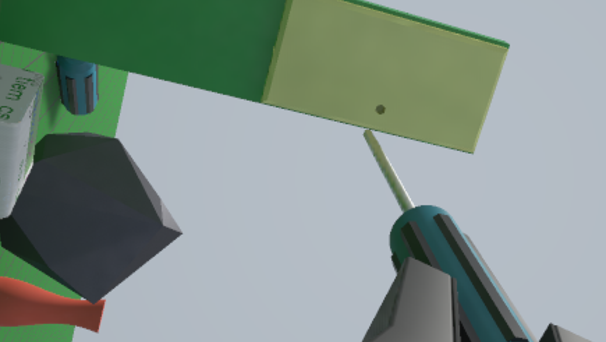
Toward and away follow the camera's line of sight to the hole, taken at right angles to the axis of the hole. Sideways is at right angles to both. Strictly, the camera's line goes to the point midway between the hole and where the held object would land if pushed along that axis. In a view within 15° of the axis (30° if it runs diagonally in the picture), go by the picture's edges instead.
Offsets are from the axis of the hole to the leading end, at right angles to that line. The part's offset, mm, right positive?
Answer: -7.8 mm
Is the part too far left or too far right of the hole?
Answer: left
